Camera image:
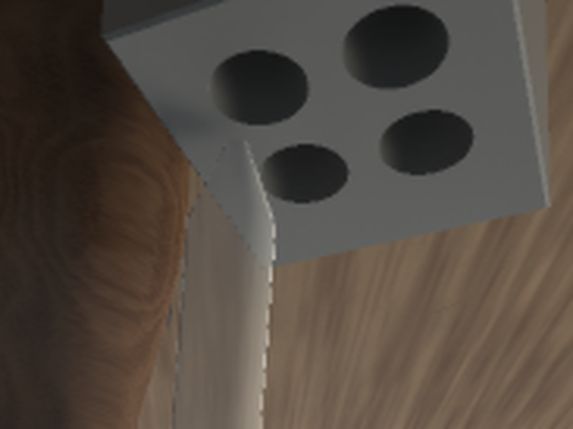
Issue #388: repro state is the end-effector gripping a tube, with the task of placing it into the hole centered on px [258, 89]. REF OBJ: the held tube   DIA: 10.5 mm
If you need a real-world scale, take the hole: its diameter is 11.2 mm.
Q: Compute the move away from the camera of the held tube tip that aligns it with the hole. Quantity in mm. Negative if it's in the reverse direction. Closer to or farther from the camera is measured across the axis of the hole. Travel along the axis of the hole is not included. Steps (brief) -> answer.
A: Leading end at [237, 145], hole at [258, 89]
Gap along the axis ≈ 1.8 mm
Pushed straight in, it lands at [237, 131]
Its miss has a component of 42.2 px farther from the camera
Scale that way ≈ 6.31 px/mm
Offset = 42.2 / 6.31 = 6.7 mm
=> -6.7
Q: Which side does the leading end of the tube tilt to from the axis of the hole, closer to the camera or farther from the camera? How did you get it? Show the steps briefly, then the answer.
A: Leading end at [237, 145]
30 mm back along its center line: [218, 396]
If it were straight, that would be at [231, 385]
The difference has a component of 12.8 px farther from the camera
At about 3.78 px/mm, that's 12.8 / 3.78 = 3.4 mm
Its tail end leans asin(3.4 / 30) = 7° that way, so its leading end points closer to the camera
=> Closer
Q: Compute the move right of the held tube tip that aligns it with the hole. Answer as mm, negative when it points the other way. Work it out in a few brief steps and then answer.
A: Leading end at [237, 145], hole at [258, 89]
Gap along the axis ≈ 1.8 mm
Pushed straight in, it lands at [237, 131]
Its miss has a component of 20.5 px left
Scale that way ≈ 8.66 px/mm
Offset = 20.5 / 8.66 = 2.4 mm
=> 2.4
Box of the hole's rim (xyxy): [208, 50, 309, 125]
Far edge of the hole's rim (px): [257, 125]
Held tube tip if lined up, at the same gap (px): [258, 104]
